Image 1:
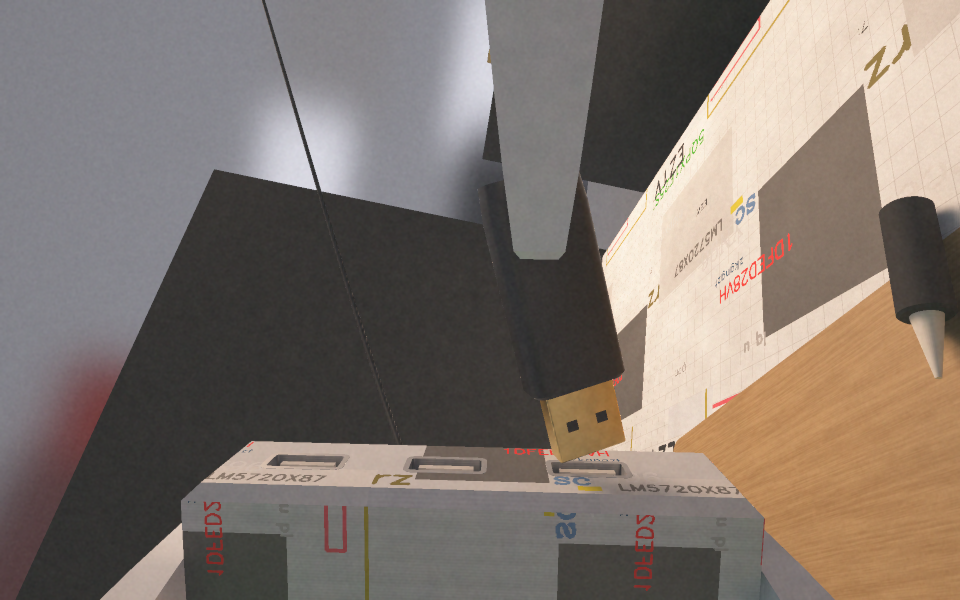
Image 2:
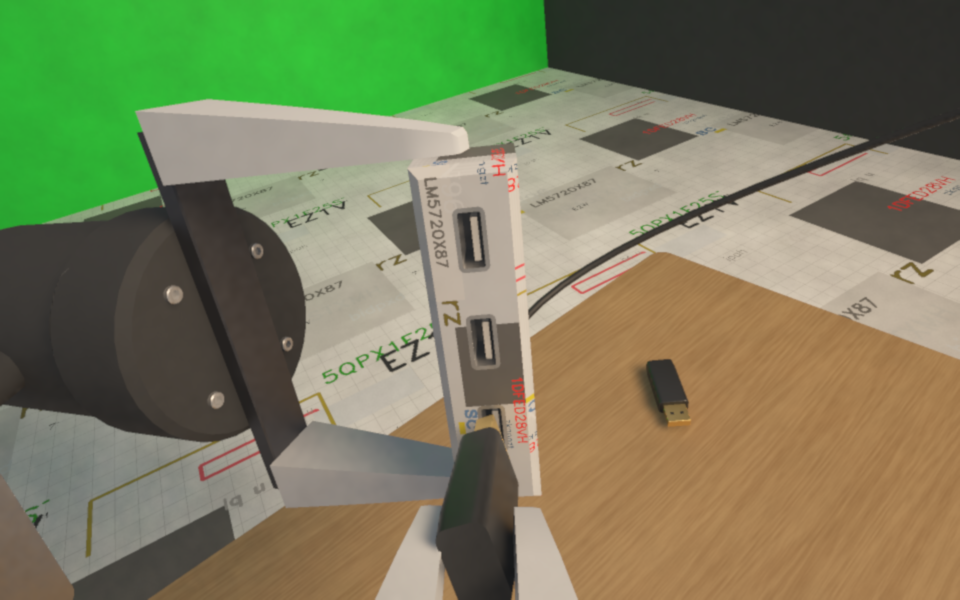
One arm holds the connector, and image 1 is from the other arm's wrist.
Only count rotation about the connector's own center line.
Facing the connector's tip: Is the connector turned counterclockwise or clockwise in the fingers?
clockwise

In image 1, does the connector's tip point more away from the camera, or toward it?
away

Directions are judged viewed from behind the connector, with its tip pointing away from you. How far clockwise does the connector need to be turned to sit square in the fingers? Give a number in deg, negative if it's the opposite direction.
20
